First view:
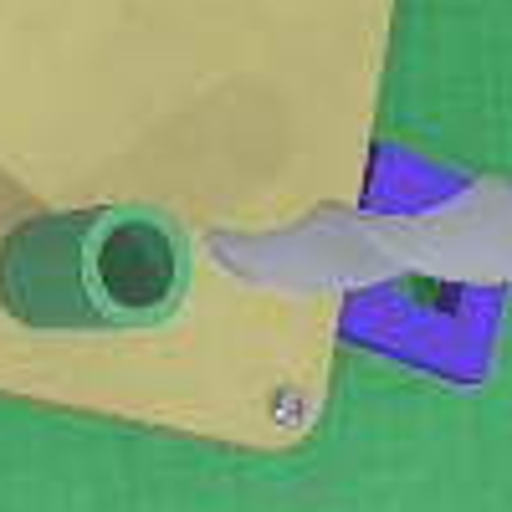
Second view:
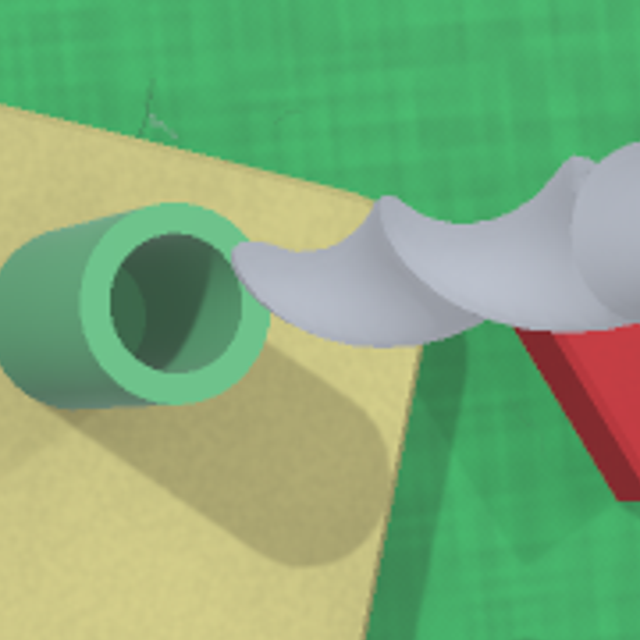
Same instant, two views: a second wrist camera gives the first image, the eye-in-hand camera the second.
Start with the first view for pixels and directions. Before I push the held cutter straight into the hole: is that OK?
Yes. It's lined up and straight, so push it straight in.
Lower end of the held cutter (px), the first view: [237, 254]
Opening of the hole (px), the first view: [137, 264]
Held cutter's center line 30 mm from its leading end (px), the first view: [450, 233]
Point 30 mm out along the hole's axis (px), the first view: [308, 247]
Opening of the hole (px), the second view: [176, 303]
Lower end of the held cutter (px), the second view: [288, 286]
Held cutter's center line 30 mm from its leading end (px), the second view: [533, 250]
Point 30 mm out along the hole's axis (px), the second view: [371, 274]
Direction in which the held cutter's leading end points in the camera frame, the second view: [-0.22, 0.00, 0.98]
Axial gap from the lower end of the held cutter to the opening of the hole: 18.6 mm
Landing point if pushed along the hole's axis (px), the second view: [175, 303]
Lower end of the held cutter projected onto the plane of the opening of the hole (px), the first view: [137, 264]
